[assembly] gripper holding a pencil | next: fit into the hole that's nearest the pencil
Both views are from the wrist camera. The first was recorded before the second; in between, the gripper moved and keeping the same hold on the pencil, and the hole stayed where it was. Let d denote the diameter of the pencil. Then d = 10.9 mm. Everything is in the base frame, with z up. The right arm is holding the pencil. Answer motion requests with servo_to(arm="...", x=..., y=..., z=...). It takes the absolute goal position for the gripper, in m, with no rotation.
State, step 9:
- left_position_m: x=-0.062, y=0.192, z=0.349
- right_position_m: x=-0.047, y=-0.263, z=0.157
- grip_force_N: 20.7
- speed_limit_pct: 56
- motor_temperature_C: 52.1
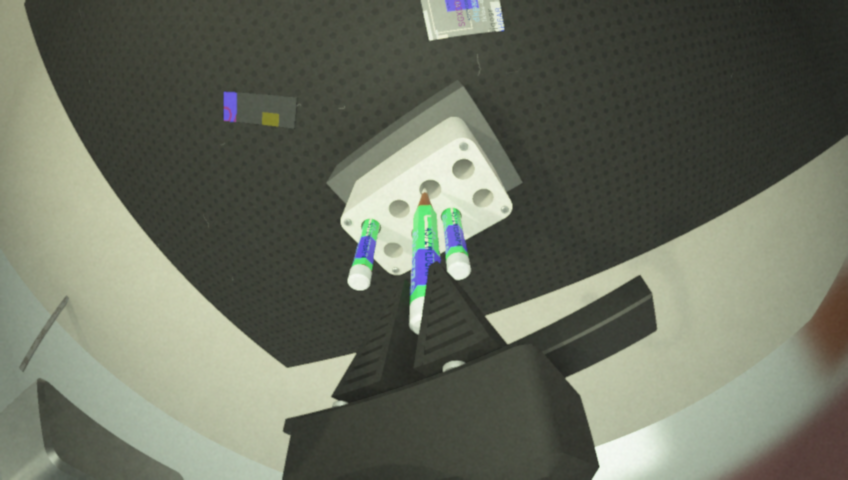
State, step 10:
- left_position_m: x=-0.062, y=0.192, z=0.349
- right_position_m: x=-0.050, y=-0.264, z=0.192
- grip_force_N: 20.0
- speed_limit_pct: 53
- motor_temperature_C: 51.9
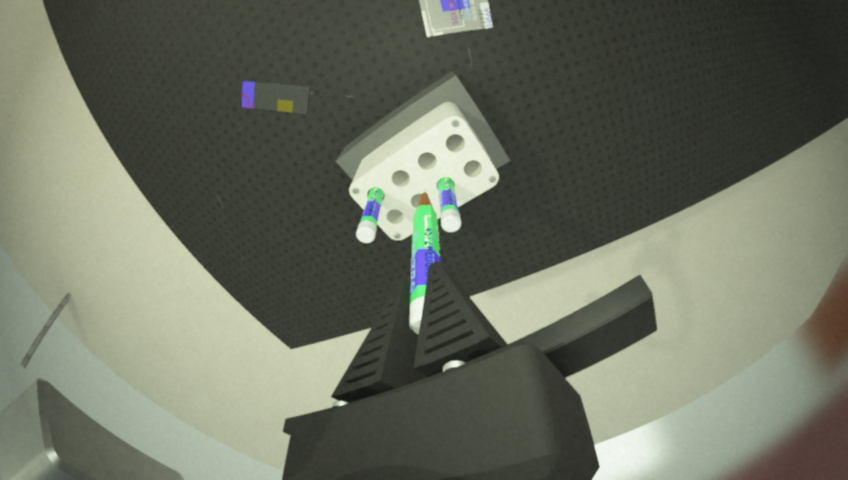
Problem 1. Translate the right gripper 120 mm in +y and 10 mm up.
servo_to(arm="right", x=-0.050, y=-0.144, z=0.202)
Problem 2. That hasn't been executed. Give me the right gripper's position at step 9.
x=-0.047, y=-0.263, z=0.157
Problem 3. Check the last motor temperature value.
51.9 C
